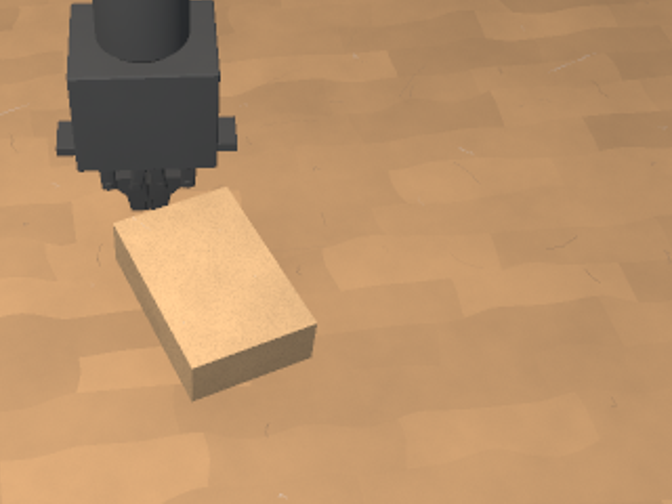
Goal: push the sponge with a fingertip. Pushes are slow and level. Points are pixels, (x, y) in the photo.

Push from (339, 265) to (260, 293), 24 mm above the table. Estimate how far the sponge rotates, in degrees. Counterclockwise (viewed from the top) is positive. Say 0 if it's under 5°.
-21

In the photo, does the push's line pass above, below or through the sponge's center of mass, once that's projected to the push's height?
Below it

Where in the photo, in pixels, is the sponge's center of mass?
(210, 289)
